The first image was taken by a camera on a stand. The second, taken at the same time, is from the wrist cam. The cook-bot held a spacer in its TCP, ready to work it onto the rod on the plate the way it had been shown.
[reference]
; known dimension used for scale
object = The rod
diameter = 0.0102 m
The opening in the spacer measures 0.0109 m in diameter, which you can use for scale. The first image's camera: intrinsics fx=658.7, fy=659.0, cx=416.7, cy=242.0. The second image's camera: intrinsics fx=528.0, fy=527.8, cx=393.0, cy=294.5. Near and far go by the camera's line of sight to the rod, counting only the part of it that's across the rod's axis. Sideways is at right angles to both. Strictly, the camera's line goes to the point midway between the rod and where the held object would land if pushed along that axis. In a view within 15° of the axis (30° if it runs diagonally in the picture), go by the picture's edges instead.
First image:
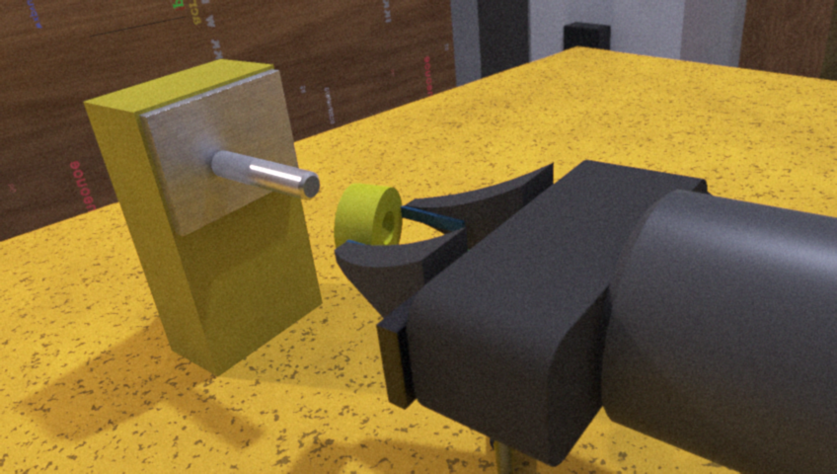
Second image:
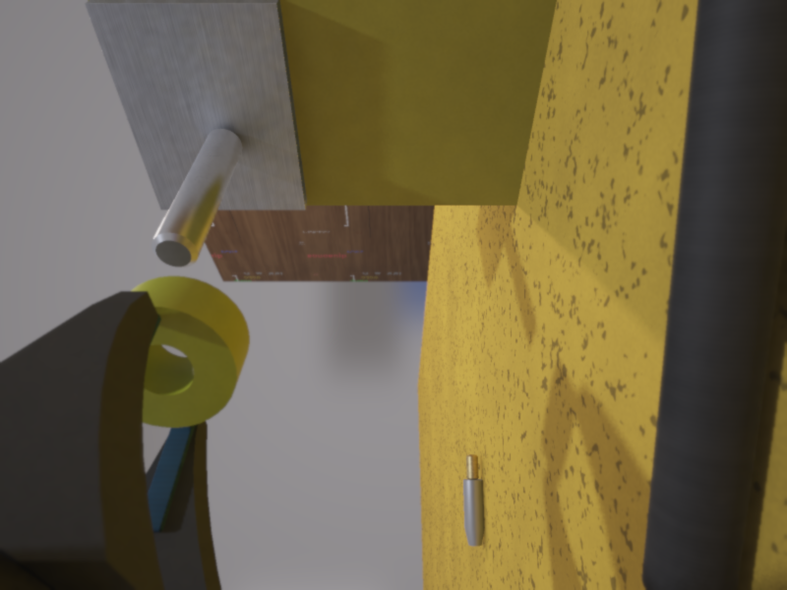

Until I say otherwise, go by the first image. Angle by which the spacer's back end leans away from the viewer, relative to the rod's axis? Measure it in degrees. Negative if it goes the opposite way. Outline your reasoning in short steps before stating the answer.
If it were straight, the spacer would be seen about 49° from end-on
It's seen about 65° from end-on
Its back end leans 65 - 49 = 16° away from the viewer, so its leading end points toward the viewer
=> 16
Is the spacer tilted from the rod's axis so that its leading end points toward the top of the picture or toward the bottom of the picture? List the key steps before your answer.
Leading end at [351, 222]
10 mm back along its center line: [379, 226]
If it were straight, that would be at [374, 229]
The difference has a component of 4.0 px toward the top of the picture
At about 3.14 px/mm, that's 4.0 / 3.14 = 1.3 mm
Its back end leans asin(1.3 / 10) = 7° that way, so its leading end points toward the bottom of the picture
=> Down
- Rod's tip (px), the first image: [311, 186]
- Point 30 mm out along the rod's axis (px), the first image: [377, 203]
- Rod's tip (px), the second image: [173, 254]
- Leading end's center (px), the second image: [184, 334]
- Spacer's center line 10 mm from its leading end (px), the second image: [168, 361]
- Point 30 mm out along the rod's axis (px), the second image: [124, 358]
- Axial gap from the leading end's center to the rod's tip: 20.7 mm
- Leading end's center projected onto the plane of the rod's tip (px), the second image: [210, 266]
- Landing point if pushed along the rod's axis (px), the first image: [307, 210]
